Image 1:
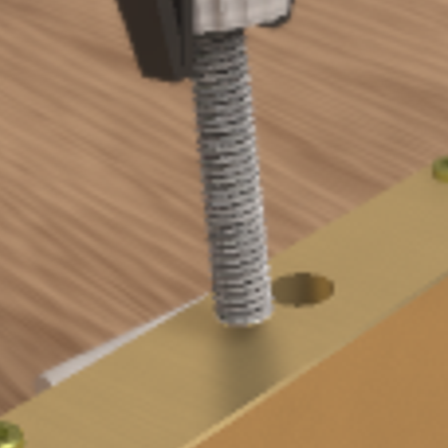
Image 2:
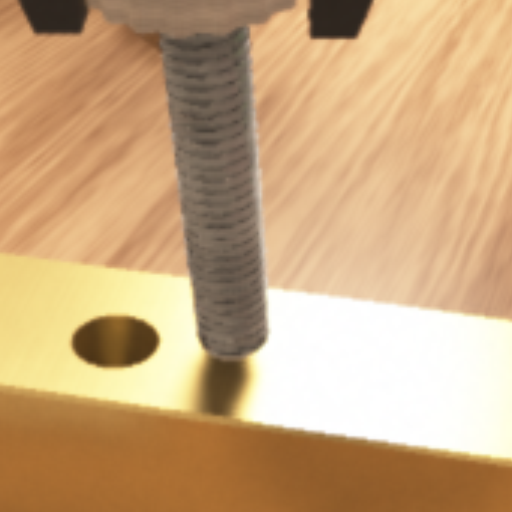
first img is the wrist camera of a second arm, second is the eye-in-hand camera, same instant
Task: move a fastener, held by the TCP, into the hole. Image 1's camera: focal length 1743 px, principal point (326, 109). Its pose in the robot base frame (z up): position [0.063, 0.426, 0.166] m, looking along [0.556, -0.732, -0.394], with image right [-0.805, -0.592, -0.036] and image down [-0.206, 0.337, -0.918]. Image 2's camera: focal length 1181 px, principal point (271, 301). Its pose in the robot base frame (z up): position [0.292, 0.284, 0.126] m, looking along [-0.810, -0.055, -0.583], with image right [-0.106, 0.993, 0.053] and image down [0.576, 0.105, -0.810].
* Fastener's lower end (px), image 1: (244, 315)
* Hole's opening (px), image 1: (300, 289)
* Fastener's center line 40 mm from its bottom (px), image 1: (214, 21)
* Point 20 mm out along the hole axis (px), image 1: (294, 159)
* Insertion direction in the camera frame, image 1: [0.04, 0.92, 0.39]
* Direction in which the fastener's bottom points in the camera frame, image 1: [0.08, 0.96, 0.26]
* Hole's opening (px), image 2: (115, 340)
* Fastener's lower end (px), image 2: (233, 335)
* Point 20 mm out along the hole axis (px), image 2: (111, 177)
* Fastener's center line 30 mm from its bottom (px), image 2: (210, 91)
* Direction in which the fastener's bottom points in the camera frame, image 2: [0.05, 0.74, 0.67]
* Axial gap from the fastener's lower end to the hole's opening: 2.1 mm
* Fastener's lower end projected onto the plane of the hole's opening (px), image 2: (233, 351)
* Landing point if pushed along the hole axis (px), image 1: (245, 329)

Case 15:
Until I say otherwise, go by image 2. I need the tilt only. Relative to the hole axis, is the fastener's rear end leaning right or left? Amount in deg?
Left, 6°

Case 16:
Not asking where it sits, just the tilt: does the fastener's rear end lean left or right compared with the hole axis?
Left

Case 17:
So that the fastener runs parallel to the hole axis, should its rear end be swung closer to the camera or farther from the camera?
Farther

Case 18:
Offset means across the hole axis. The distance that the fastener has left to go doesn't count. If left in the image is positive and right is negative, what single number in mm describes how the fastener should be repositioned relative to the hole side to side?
+12.5 mm

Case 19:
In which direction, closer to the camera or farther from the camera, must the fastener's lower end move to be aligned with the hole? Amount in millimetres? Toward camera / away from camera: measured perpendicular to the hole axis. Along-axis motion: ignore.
Farther, 1.8 mm

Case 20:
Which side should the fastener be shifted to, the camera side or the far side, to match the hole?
The far side, 1.8 mm.

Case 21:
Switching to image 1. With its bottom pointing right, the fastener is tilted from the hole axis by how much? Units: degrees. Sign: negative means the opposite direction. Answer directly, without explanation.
2
